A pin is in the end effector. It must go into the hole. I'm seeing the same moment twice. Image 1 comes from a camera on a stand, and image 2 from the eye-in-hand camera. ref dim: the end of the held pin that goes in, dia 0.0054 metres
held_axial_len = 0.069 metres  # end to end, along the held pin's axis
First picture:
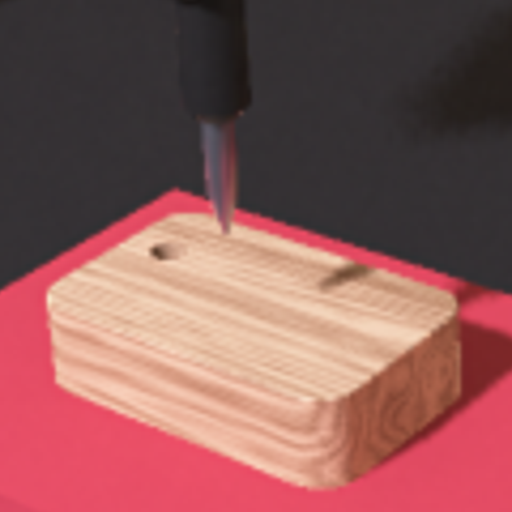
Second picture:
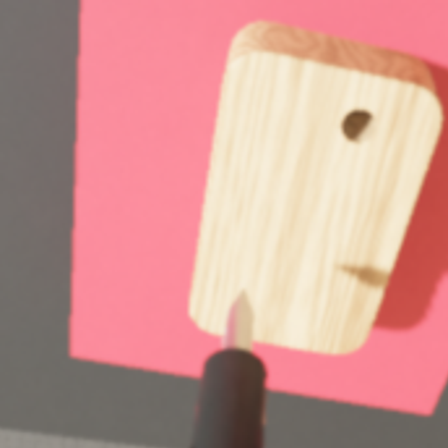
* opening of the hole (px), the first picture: (169, 251)
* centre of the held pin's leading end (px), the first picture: (226, 234)
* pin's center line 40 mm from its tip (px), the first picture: (209, 11)
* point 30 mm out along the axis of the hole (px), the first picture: (156, 102)
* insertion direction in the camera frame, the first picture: [0.06, 0.91, 0.41]
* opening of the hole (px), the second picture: (358, 126)
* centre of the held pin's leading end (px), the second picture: (243, 289)
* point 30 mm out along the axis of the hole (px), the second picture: (368, 205)
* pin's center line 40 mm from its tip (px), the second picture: (227, 440)
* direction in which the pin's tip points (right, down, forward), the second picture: [0.01, -0.65, 0.76]
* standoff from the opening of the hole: 19.0 mm
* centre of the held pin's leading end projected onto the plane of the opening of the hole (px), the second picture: (248, 237)
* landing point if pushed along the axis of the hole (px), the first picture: (233, 333)
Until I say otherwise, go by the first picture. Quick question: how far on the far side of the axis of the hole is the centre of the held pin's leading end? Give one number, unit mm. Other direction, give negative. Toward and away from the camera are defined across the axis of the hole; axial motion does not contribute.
-31.7
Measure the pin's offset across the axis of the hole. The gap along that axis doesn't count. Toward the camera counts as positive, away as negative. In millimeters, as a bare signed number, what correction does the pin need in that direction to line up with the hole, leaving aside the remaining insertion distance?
-31.7
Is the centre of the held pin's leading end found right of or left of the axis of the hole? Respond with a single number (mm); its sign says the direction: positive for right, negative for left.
10.2
